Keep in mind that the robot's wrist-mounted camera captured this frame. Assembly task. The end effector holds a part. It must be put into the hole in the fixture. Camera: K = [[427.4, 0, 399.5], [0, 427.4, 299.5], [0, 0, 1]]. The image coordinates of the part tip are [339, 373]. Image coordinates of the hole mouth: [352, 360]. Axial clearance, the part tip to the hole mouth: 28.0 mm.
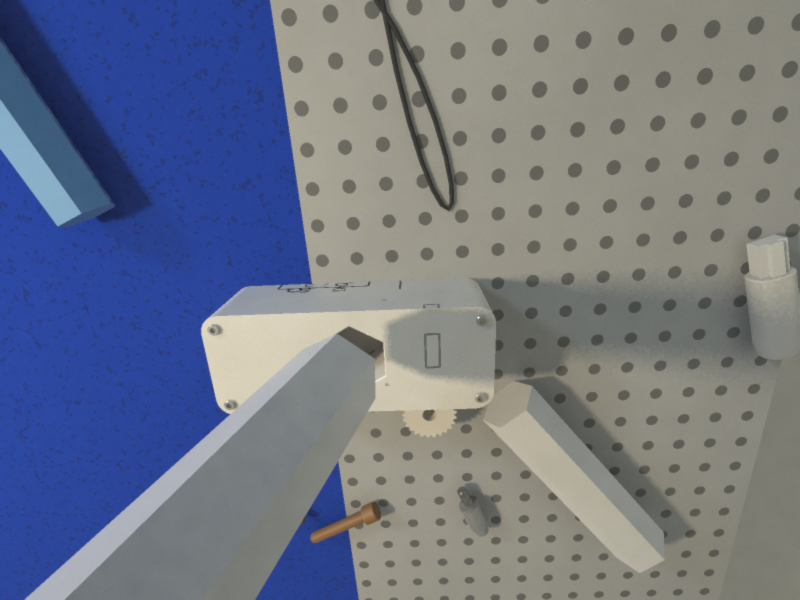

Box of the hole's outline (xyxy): [319, 328, 385, 390]
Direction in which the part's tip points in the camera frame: [0.27, -0.32, 0.91]
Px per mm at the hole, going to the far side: 2.2
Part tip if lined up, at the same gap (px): [342, 400]
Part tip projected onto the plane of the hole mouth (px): [350, 337]
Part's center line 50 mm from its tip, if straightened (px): [303, 489]

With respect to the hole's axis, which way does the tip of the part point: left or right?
Right

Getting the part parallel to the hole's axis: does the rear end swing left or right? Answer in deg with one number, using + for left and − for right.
-14

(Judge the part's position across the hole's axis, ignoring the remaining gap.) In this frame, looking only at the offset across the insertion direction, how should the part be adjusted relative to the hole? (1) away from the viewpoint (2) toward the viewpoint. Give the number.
1

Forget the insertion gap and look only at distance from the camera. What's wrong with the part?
Too close to the camera.
